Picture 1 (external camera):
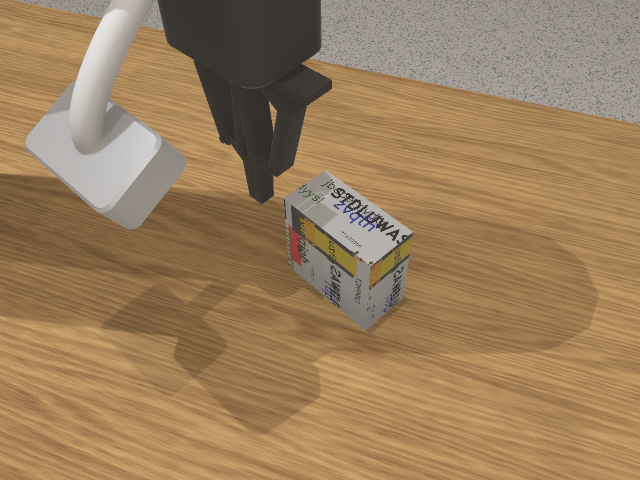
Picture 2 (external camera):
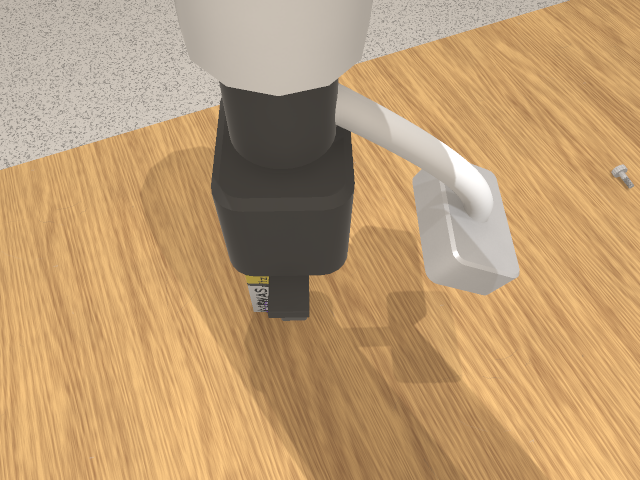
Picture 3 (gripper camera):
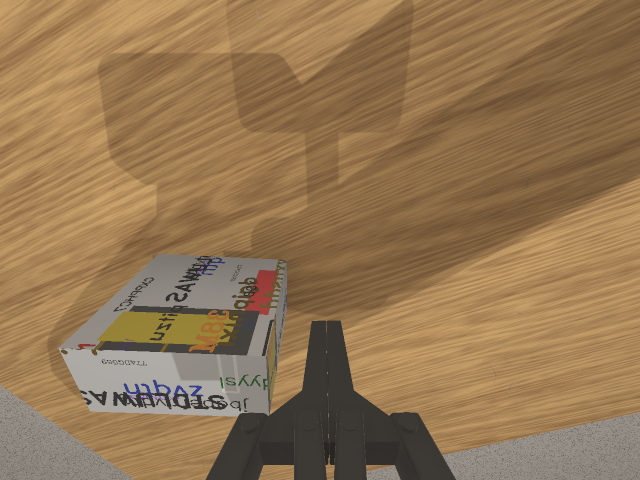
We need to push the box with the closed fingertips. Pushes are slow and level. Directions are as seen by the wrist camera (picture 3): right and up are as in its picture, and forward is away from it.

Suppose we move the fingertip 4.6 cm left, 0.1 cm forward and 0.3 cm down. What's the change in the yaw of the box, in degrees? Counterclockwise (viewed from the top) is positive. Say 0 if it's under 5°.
13

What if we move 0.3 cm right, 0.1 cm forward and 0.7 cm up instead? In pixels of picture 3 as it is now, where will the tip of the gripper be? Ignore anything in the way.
[333, 312]

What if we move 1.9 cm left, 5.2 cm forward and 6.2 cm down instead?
[291, 408]

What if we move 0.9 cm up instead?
[326, 309]

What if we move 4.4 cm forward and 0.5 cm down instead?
[324, 315]
